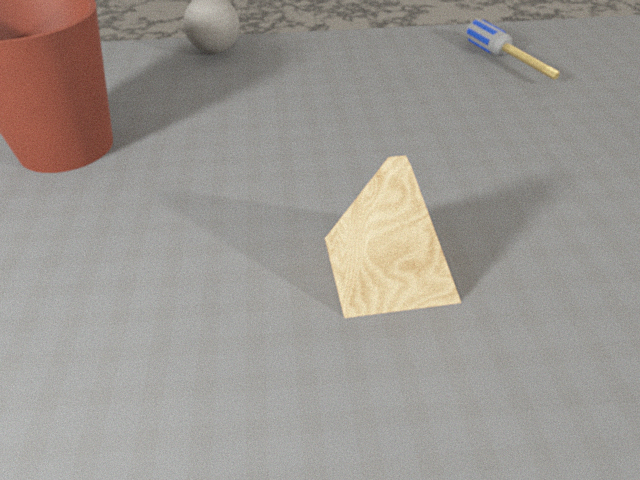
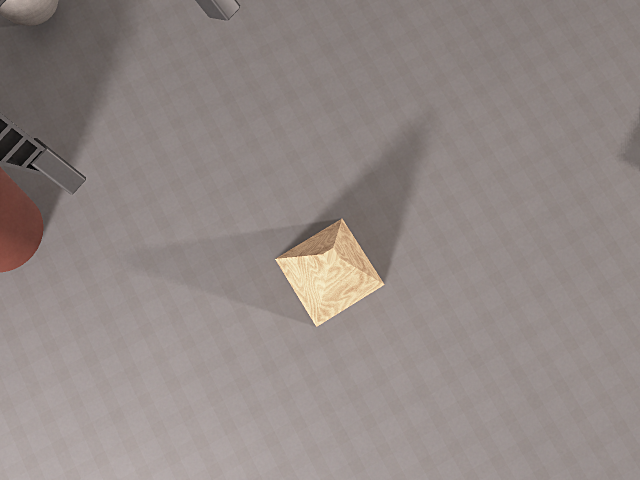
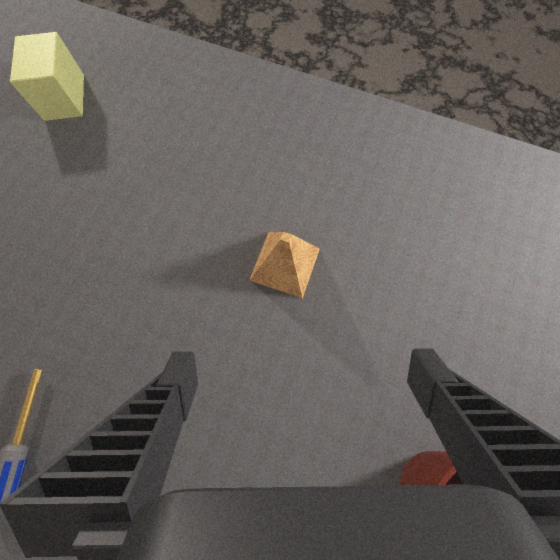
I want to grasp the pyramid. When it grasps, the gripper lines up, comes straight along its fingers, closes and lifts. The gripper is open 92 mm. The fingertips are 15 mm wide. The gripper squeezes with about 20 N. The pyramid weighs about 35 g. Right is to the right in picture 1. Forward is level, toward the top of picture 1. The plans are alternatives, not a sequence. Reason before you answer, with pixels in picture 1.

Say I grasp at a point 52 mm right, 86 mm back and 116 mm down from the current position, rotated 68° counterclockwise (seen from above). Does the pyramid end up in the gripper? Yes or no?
Open fingertips: (373, 170) and (422, 310)
Their height above the table: 24 mm
Way in: clear.
The fingers overlap it by 23 mm from their tips.
Width at the pads: 36 mm
Once gripped, the pads press on it about 20° from head-on.
Weight: about 35 g
Center of mass: (391, 241)
The pads can hold that.
Answer: Yes

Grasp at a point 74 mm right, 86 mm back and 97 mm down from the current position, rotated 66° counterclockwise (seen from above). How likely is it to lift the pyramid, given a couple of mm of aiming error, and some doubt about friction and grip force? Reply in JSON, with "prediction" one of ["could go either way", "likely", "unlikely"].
Open fingertips: (426, 136) and (485, 275)
Their height above the table: 43 mm
Way in: clear.
The fingers overlap it by 27 mm from their tips.
They meet a corner or a slope.
That's too steep for friction to hold.
Answer: {"prediction": "unlikely"}
